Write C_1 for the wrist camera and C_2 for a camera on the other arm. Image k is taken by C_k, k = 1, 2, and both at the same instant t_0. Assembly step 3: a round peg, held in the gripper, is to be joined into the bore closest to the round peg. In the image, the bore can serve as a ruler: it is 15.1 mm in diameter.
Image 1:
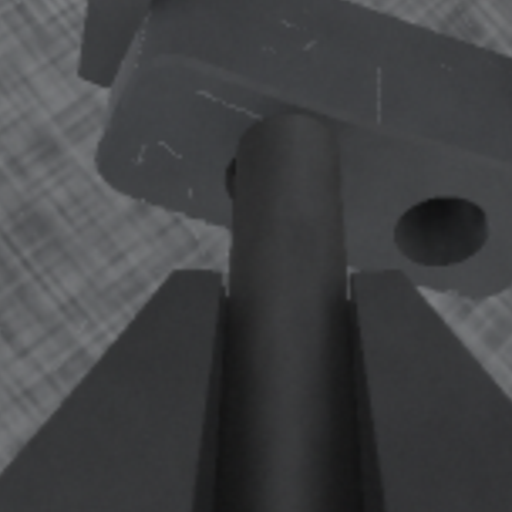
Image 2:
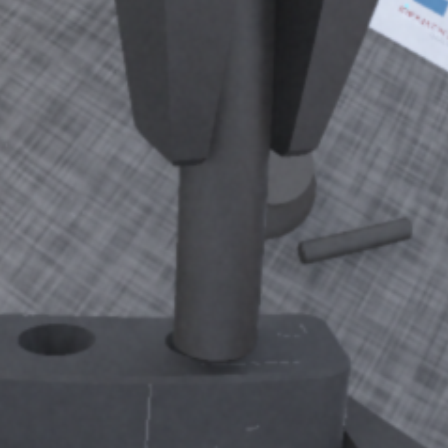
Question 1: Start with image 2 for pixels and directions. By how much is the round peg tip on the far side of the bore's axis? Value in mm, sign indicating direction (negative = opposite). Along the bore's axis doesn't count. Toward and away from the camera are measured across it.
-8
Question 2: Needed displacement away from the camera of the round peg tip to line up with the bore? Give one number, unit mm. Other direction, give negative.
8
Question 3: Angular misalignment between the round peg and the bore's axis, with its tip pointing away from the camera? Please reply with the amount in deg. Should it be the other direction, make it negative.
3
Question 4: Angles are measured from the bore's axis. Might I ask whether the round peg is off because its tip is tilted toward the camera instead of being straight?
No
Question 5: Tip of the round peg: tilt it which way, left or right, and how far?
2° to the right
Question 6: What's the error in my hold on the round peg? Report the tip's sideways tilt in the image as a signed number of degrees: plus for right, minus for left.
-2°
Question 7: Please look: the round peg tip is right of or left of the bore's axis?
right
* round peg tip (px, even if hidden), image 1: [288, 151]
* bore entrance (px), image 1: [274, 181]
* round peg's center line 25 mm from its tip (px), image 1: [287, 258]
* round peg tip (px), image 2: [214, 346]
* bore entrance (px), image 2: [204, 340]
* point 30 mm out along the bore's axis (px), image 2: [207, 188]
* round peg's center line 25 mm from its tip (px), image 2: [222, 214]
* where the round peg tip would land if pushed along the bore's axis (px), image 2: [214, 358]
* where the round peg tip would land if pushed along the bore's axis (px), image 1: [288, 141]
